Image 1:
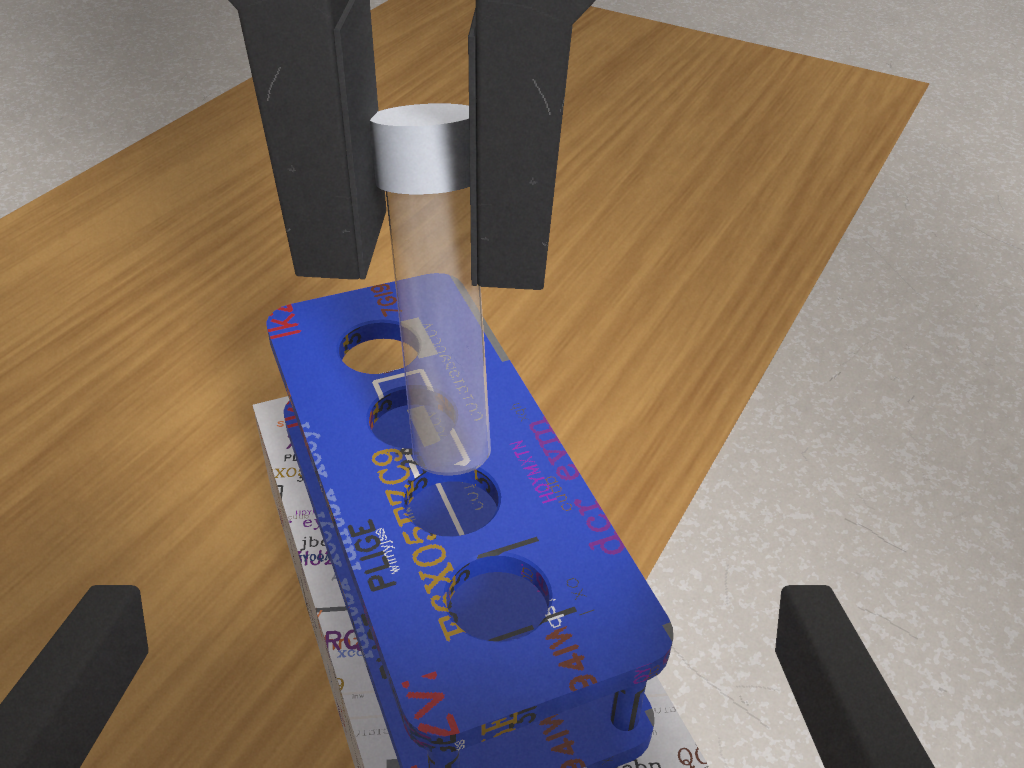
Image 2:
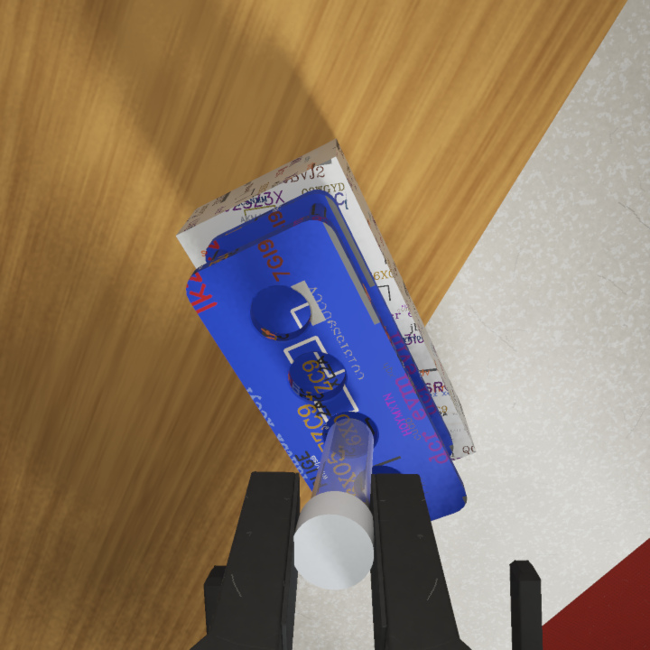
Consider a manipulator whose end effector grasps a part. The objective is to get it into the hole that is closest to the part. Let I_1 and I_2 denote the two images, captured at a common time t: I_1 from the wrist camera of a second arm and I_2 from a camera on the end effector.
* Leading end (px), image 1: [452, 456]
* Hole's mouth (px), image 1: [451, 497]
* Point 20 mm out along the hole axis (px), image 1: [448, 415]
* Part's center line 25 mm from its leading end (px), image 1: [441, 325]
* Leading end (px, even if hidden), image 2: [350, 439]
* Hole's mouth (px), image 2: [349, 435]
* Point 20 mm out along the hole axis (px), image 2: [350, 479]
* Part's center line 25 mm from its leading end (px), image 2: [344, 477]
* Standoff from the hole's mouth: 6.7 mm
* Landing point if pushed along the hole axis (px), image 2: [349, 425]
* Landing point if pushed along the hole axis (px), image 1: [453, 482]

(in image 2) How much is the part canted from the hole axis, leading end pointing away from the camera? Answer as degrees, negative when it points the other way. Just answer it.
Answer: 15

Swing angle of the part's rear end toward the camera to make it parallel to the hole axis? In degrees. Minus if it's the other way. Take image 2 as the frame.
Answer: -15

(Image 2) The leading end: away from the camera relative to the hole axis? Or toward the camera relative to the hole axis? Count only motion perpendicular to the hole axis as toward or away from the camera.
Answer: Toward

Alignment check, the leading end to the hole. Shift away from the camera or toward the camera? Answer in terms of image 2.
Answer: Away

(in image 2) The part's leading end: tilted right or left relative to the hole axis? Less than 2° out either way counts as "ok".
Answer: Right

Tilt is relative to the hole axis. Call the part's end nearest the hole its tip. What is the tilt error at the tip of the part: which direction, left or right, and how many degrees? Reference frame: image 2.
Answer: Right, 4°
